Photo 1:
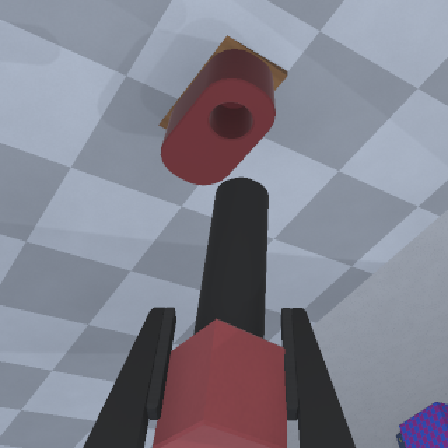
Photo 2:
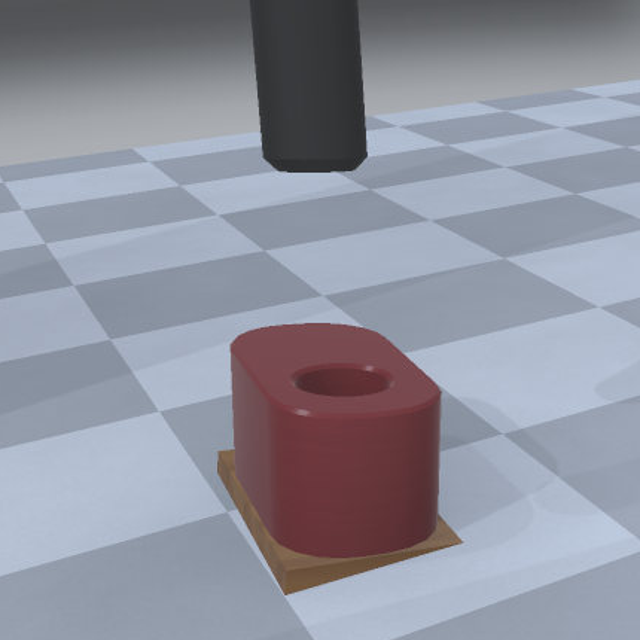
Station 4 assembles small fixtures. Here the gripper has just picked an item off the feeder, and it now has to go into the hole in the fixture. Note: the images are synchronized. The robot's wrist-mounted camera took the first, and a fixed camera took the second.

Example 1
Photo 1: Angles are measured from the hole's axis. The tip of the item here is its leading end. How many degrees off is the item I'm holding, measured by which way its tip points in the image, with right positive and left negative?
2.4°
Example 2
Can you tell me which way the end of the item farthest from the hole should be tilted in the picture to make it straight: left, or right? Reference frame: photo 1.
Right
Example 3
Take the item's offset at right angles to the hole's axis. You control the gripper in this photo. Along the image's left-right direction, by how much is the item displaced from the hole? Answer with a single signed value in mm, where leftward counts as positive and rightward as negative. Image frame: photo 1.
-5 mm
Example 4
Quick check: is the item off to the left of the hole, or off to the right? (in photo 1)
It's off to the right.
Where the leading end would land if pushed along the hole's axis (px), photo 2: (319, 386)
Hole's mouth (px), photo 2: (342, 379)
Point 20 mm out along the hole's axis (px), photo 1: (227, 156)
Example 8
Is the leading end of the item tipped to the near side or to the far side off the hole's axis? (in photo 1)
Near side
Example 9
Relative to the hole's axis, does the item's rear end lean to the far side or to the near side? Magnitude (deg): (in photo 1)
7.0° to the far side
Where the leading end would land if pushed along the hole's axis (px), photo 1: (245, 123)
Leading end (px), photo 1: (242, 191)
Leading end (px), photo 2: (316, 170)
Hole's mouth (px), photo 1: (230, 121)
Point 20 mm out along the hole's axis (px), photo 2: (342, 262)
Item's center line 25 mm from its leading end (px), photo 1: (235, 268)
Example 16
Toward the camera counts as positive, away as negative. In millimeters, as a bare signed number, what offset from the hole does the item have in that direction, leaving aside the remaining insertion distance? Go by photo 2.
4
